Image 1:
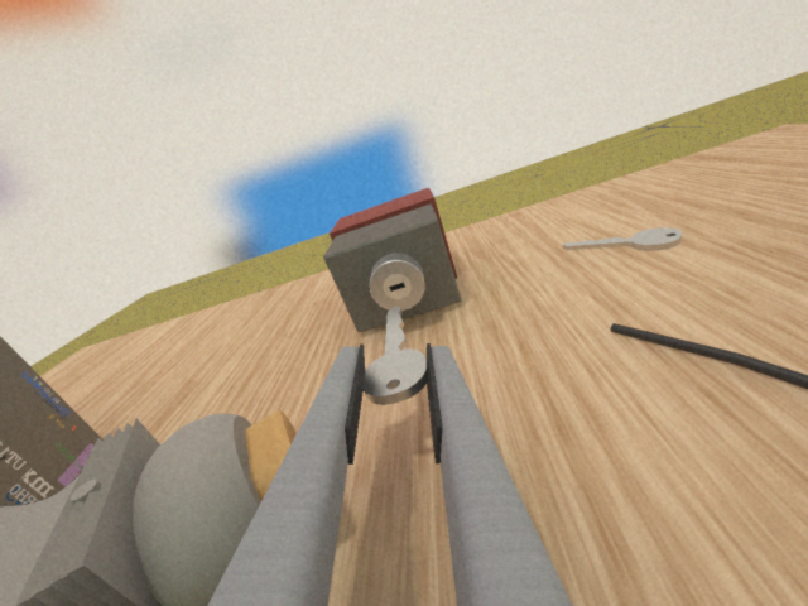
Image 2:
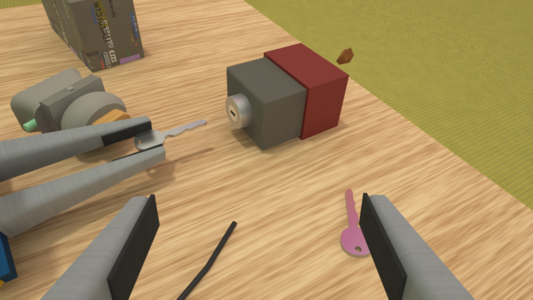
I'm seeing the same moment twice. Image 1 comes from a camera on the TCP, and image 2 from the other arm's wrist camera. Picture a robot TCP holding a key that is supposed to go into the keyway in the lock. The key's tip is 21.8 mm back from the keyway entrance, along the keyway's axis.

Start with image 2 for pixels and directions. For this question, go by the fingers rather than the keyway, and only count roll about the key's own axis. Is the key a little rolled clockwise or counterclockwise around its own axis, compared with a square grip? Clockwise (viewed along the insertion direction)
counterclockwise
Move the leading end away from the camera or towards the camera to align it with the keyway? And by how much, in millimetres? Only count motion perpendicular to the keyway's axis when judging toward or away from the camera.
towards, 0.1 mm
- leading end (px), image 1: (396, 308)
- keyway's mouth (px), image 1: (397, 286)
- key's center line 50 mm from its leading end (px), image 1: (395, 393)
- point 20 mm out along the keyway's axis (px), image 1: (396, 306)
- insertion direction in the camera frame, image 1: [-0.01, -0.44, 0.90]
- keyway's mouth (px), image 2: (232, 113)
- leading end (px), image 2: (206, 121)
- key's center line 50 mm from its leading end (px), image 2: (138, 144)
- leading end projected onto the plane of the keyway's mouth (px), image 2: (232, 113)
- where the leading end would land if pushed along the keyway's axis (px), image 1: (396, 287)
